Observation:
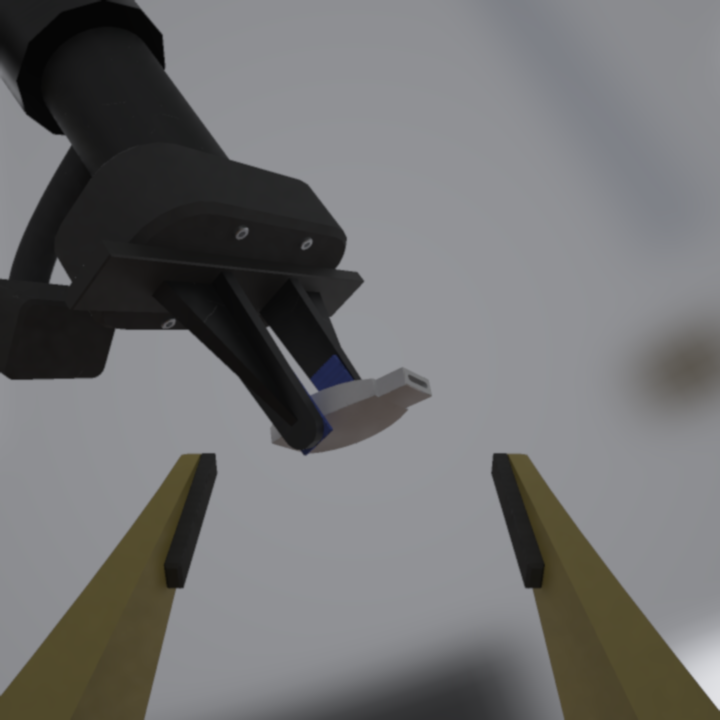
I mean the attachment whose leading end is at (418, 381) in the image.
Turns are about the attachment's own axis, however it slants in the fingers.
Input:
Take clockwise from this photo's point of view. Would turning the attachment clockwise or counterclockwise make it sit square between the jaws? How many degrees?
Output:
counterclockwise, 20°

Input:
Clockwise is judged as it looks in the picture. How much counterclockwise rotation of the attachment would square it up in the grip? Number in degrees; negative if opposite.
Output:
+20
